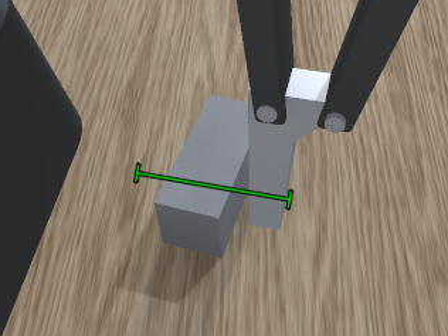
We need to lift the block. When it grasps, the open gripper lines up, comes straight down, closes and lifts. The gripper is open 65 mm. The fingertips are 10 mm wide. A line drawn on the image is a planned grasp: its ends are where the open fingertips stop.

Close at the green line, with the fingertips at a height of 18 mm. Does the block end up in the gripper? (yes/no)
yes
